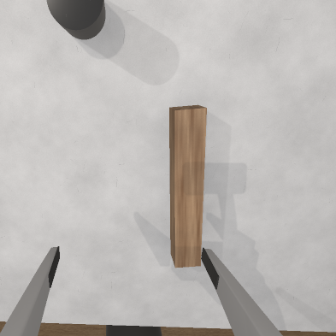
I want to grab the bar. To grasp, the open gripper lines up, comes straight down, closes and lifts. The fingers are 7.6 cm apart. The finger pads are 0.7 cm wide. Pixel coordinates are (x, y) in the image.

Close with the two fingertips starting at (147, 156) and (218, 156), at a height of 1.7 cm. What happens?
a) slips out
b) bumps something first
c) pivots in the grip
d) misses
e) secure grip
e
